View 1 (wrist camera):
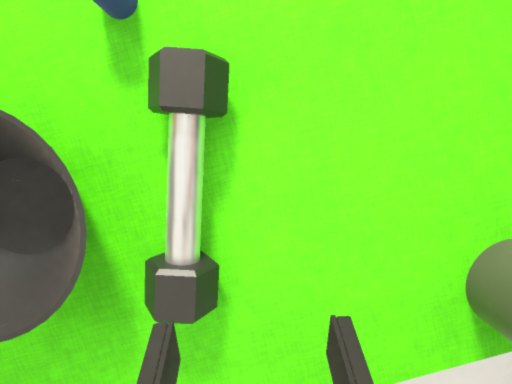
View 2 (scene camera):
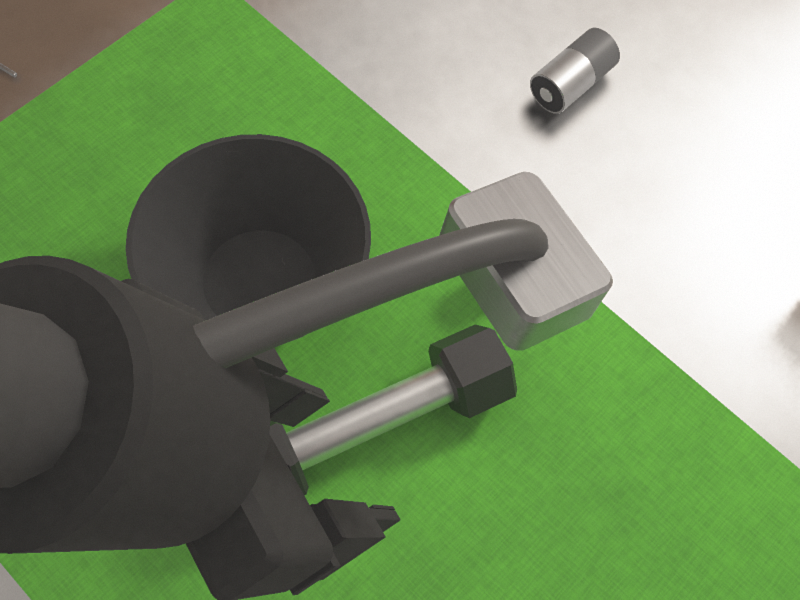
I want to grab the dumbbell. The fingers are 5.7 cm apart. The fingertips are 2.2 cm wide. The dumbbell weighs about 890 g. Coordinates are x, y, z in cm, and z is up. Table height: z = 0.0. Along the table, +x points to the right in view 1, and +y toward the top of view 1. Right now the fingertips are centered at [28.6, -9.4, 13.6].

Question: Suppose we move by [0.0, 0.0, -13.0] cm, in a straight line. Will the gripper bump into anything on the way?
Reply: Yes

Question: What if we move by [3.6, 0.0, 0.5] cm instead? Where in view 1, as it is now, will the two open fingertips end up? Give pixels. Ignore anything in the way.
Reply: [273, 347] and [427, 340]

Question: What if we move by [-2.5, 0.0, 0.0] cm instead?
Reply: [111, 341] and [262, 335]
